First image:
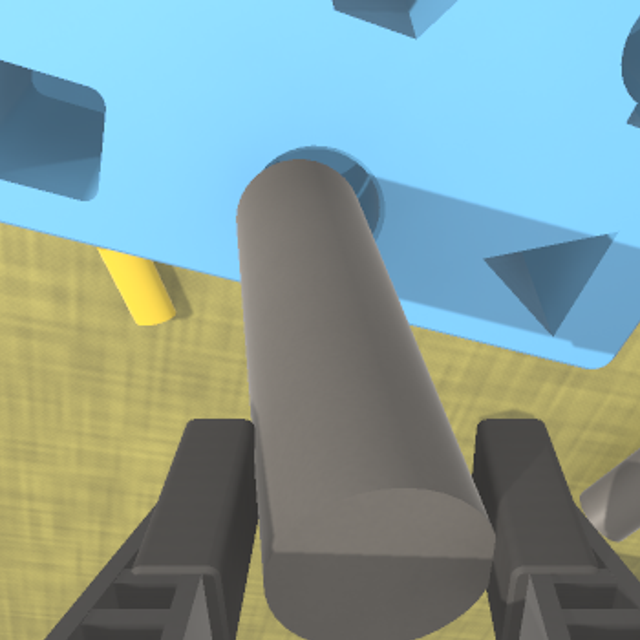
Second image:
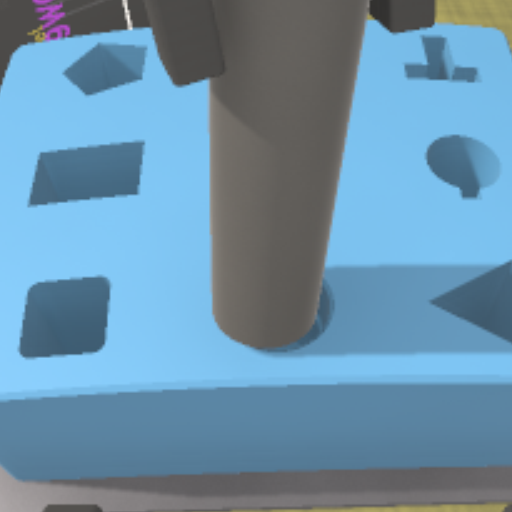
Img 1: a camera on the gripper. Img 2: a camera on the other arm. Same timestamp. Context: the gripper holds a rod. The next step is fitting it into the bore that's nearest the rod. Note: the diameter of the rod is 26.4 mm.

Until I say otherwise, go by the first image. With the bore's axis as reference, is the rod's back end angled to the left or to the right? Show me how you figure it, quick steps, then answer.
Tip at (299, 222)
50 mm back along its center line: (328, 347)
If it were straight, that would be at (294, 374)
The difference has a component of 34.2 px to the right
At about 6.18 px/mm, that's 34.2 / 6.18 = 5.5 mm
Its back end leans asin(5.5 / 50) = 6° that way, so its tip points to the left
So: Right

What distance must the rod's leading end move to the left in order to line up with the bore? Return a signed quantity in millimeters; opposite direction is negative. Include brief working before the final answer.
Tip at (299, 222), bore at (317, 212)
Gap along the axis ≈ 2.1 mm
Pushed straight in, it lands at (299, 217)
Its miss has a component of 18.0 px to the left
Scale that way ≈ 4.71 px/mm
Offset = 18.0 / 4.71 = 3.8 mm
So: -3.8

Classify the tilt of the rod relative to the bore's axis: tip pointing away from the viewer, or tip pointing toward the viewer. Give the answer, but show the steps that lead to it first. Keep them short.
If it were straight, the rod would be seen about 29° from end-on
It's seen about 23° from end-on
Its back end leans 29 - 23 = 6° toward the viewer, so its tip points away from the viewer
So: Away

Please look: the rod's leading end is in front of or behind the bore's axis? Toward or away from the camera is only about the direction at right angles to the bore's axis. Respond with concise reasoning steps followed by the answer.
The first image: tip at (299, 222), bore at (317, 212)
The second image: tip at (264, 306), bore at (277, 303)
Let g be the gap along the axis, d the offset away from the first image's camera, and s the offset to the right in the first image
s ≈ -3.8 mm
In the first image it looks 2.1 mm out along the axis: 0.47 g + 0.88 d + 0.02 s = 2.1
In the second image it looks -0.7 mm out along the axis: 0.54 g - 0.82 d + 0.2 s = -0.7
Solving: g = 2.1 mm, d = 1.3 mm
So: Behind

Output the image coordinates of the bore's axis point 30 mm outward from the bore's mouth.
(317, 292)

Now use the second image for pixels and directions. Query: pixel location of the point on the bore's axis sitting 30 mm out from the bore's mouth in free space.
(275, 231)

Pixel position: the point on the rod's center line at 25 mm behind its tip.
(269, 237)

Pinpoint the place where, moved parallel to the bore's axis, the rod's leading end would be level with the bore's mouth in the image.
(264, 311)

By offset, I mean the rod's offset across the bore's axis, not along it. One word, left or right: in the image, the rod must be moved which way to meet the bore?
right
